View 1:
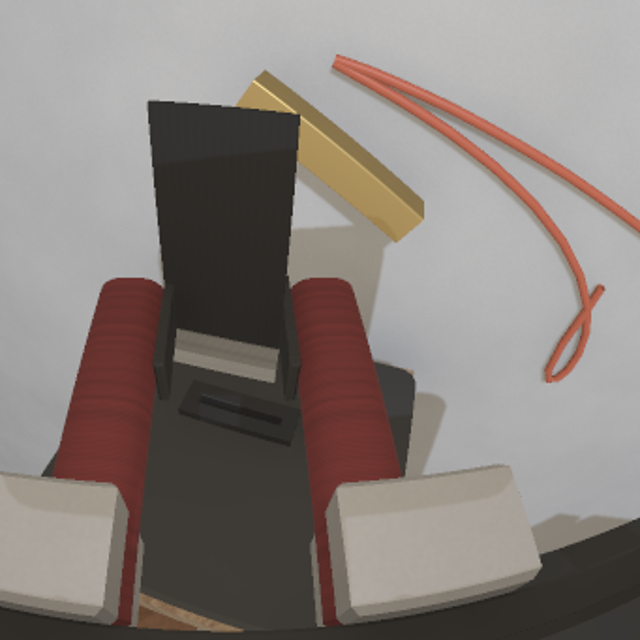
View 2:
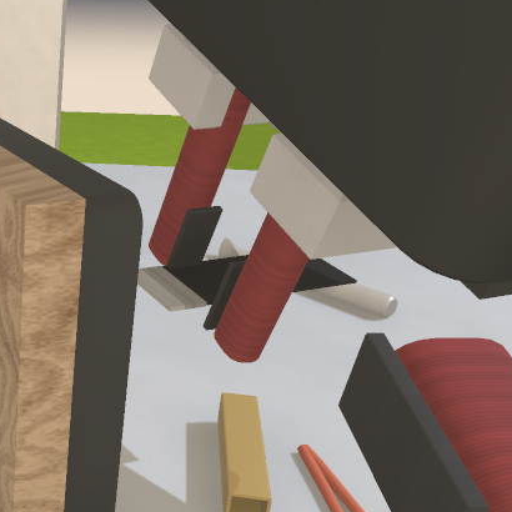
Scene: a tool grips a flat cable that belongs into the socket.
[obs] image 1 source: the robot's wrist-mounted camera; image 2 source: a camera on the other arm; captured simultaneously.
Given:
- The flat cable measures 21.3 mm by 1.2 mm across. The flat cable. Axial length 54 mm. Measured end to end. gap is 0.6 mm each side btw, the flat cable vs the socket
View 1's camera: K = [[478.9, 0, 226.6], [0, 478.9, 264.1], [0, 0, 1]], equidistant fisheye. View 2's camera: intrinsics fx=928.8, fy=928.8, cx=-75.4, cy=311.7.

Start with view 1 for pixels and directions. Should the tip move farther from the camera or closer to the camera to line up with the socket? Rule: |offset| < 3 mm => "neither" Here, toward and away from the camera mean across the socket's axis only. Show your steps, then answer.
View 1: tip at [223, 369], socket at [239, 409]
View 2: tip at [147, 290], socket at [37, 347]
Let g be the gap along the axis, d the offset away from view 1's camera, and s the offset to the right in view 1
s ≈ -4.0 mm
In view 1 it looks 8.0 mm out along the axis: 0.56 g + 0.83 d + 0.02 s = 8.0
In view 2 it looks 29.1 mm out along the axis: 0.92 g - 0.29 d + 0.26 s = 29.1
Solving: g = 29.5 mm, d = -10.2 mm
=> farther
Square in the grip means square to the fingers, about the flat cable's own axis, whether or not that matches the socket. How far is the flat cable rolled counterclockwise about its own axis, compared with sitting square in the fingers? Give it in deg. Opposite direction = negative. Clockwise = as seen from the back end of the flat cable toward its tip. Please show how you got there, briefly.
Across its tip, its midline runs from [173, 358] to [274, 380]
Square in the fingers, that would run from [170, 369] to [275, 369]
So it's rolled about 16° clockwise
=> -16
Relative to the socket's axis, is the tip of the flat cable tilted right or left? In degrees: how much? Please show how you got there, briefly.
Tip at [223, 369]
50 mm back along its center line: [221, 135]
If it were straight, that would be at [221, 135]
The difference has a component of 0.0 px right
At about 7.27 px/mm, that's 0.0 / 7.27 = 0.0 mm
Its back end leans asin(0.0 / 50) = 0° that way
=> 0°
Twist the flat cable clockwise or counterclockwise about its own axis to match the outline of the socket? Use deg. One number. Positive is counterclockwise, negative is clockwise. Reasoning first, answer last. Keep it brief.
Across its tip, its midline runs from [173, 358] to [274, 380]
Matched to the socket, that would run from [175, 356] to [273, 383]
So it's rolled about 4° counterclockwise
=> -4
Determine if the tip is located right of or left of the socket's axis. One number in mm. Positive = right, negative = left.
-4.0
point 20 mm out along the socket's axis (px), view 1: [241, 361]
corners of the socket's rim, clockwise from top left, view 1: [201, 394], [282, 417], [280, 424], [198, 401]
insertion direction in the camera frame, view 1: [0.00, 0.78, 0.62]
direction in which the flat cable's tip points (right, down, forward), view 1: [0.00, 0.78, 0.62]
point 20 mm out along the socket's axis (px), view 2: [110, 335]
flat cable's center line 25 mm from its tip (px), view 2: [233, 278]
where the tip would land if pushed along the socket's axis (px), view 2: [38, 305]
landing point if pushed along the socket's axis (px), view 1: [224, 442]
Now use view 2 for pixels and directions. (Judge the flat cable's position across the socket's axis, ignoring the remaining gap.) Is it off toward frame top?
Yes
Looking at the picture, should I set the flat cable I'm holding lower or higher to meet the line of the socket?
lower
